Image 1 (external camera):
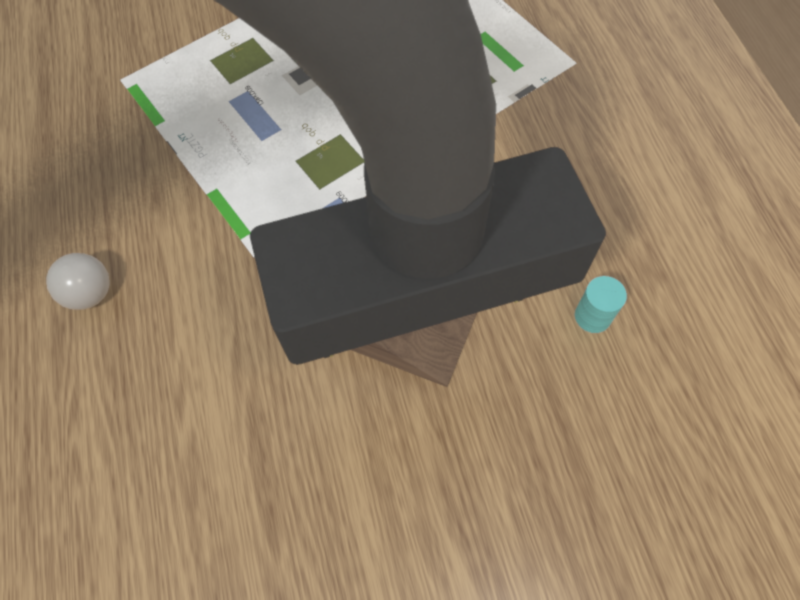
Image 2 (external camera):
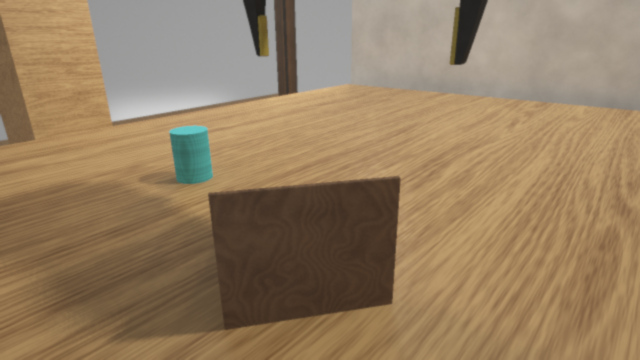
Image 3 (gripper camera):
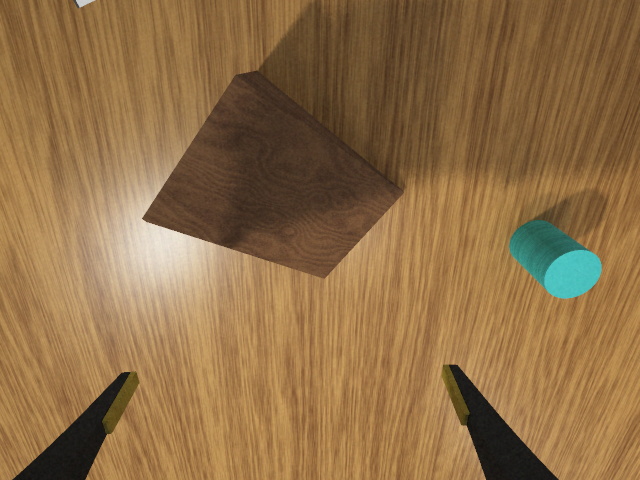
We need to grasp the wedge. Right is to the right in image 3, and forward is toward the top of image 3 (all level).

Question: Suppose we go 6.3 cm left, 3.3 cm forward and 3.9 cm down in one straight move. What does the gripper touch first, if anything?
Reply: Nothing
